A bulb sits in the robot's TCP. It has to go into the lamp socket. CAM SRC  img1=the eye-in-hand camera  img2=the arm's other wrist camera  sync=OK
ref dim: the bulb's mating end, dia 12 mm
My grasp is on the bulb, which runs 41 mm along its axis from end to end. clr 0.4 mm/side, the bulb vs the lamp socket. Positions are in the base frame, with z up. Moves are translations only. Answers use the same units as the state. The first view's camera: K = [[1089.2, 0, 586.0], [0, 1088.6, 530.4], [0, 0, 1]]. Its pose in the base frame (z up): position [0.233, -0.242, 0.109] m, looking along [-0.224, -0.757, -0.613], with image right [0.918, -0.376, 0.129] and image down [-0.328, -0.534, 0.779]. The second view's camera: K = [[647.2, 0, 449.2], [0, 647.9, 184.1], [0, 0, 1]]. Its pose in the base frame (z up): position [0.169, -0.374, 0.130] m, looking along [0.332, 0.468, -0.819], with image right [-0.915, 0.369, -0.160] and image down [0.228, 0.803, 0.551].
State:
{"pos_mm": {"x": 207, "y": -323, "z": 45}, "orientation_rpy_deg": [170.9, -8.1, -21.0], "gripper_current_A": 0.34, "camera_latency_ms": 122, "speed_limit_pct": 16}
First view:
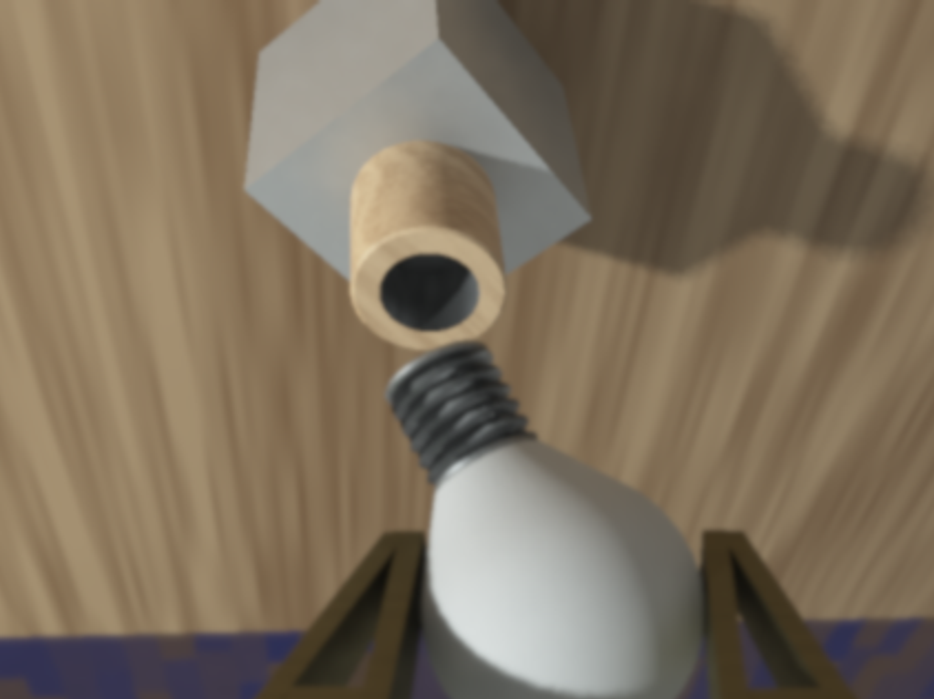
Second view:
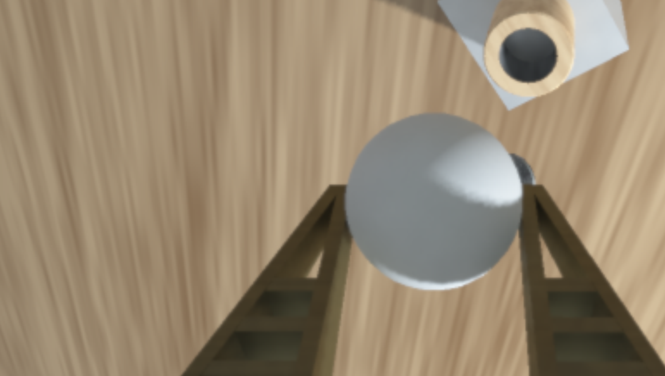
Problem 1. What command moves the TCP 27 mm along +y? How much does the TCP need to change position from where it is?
{"x": 0, "y": 27, "z": 0}
